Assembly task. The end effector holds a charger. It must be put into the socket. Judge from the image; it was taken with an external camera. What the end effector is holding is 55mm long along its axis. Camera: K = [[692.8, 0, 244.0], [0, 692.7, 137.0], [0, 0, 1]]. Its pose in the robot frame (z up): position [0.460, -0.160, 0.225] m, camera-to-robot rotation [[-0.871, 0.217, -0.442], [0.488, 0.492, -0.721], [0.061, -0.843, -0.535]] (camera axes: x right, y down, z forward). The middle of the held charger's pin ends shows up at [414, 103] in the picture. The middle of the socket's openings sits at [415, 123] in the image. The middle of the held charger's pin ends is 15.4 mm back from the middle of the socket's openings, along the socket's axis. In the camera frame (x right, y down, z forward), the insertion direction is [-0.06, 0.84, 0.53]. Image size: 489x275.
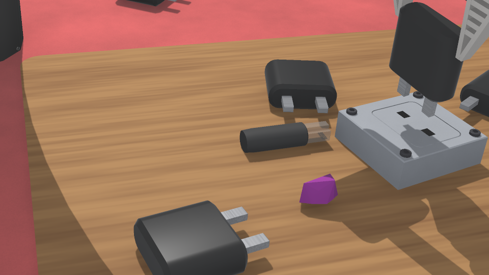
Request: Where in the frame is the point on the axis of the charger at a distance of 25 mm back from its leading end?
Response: [423, 67]
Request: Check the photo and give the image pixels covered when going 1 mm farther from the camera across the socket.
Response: 0.8
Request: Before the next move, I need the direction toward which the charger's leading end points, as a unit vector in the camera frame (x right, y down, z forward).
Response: [-0.03, 0.77, 0.63]
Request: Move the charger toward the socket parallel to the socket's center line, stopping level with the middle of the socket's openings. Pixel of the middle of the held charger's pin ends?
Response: [409, 126]
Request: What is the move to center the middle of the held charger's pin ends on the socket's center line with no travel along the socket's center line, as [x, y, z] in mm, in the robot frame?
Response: [-5.8, -1.7, 0.0]
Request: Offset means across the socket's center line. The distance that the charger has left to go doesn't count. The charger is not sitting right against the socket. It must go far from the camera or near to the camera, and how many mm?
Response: Far from the camera, by 5.4 mm.
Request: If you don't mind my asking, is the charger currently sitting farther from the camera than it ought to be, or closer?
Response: closer
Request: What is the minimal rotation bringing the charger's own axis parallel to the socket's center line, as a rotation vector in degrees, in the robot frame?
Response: [5, -5, 0]
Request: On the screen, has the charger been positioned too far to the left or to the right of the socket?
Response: It has been positioned too far to the left.
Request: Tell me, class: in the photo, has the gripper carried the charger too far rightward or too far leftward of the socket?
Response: It has carried it too far leftward.
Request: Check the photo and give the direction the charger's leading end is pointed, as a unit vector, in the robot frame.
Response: [-0.09, -0.09, -0.99]
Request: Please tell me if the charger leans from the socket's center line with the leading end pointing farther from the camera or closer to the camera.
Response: Farther
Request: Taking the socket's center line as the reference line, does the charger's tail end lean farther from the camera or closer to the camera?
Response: Closer
